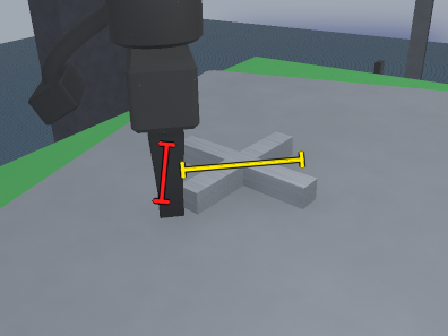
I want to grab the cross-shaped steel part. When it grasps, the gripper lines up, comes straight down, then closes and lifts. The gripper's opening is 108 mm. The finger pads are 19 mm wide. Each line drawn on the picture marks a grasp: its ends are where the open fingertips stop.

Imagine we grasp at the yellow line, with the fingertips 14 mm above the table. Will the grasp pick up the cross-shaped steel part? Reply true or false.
true
